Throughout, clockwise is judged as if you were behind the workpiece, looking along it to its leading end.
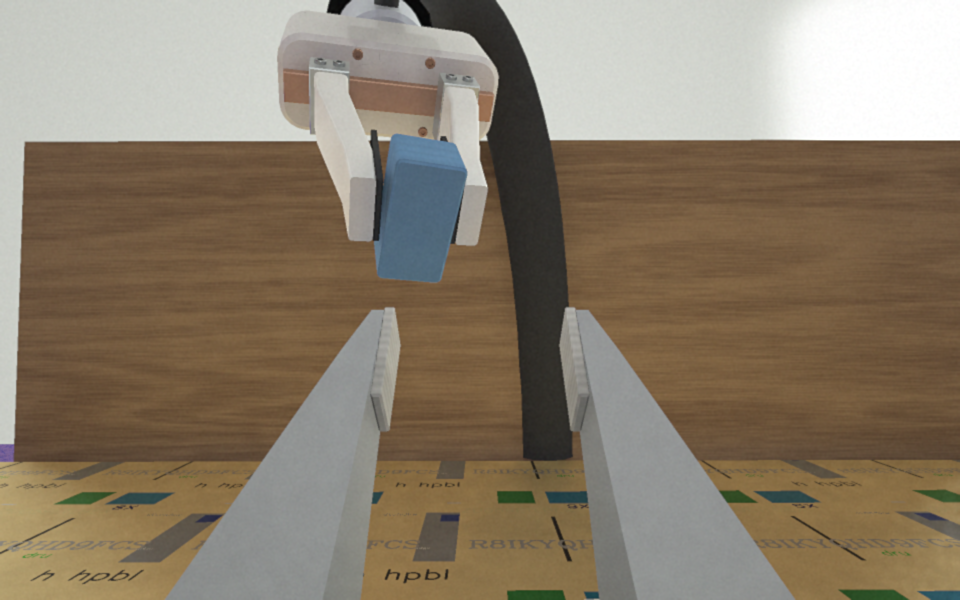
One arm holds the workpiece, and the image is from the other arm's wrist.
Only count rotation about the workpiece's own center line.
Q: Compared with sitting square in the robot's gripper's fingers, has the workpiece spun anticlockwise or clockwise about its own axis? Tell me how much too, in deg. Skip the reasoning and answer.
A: anticlockwise, 4.7°
